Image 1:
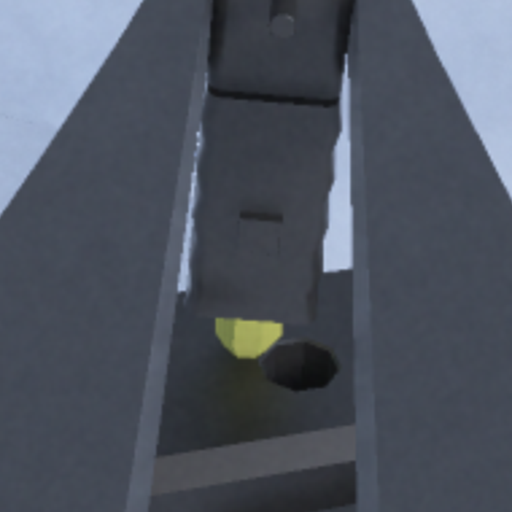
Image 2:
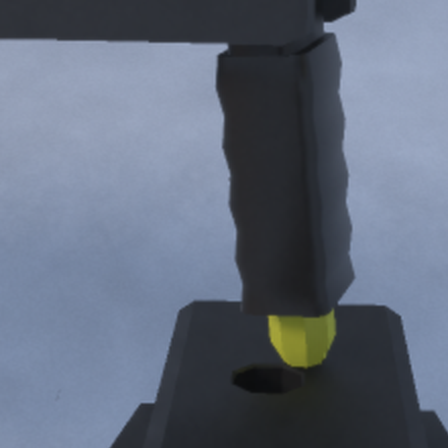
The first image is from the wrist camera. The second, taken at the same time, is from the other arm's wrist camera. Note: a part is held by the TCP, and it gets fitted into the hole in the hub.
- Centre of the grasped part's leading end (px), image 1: (246, 341)
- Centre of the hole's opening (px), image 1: (299, 363)
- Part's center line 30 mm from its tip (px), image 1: (276, 60)
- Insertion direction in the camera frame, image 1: [-0.06, 0.90, 0.44]
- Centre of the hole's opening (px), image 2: (268, 378)
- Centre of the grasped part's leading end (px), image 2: (305, 358)
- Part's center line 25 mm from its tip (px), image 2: (281, 90)
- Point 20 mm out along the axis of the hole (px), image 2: (271, 161)
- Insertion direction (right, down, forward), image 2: [-0.03, 0.89, 0.46]
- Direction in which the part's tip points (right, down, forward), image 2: [0.07, 0.88, 0.47]
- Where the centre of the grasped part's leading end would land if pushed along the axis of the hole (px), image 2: (304, 362)
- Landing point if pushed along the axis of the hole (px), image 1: (246, 345)
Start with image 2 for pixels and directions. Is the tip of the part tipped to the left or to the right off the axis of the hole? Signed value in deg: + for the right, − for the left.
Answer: 6
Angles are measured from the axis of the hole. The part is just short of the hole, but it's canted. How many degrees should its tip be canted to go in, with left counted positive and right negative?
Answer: +6°
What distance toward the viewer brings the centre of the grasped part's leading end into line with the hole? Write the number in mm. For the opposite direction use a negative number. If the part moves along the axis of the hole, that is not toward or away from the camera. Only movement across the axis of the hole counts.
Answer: 4
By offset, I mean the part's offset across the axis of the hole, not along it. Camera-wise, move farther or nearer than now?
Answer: Nearer
